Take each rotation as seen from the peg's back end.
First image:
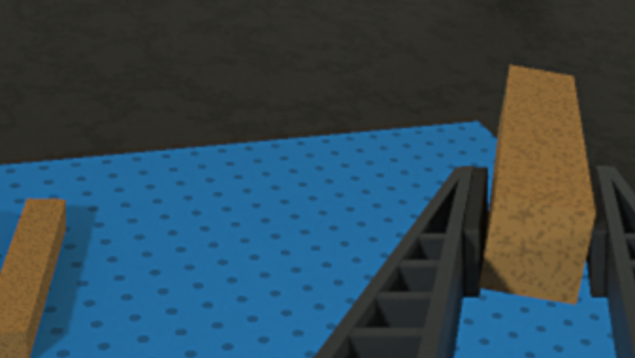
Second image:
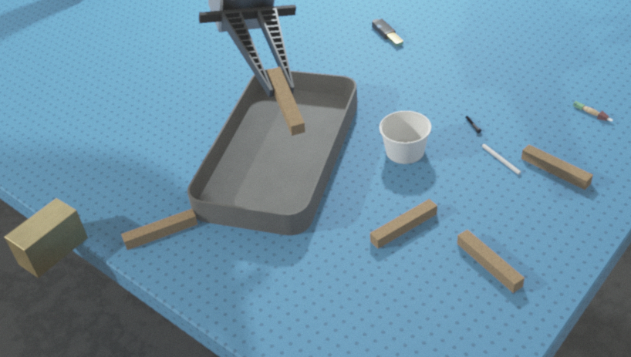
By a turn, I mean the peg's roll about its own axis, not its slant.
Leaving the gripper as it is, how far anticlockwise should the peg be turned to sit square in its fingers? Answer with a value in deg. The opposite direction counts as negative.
10.3
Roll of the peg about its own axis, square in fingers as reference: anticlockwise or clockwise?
Clockwise
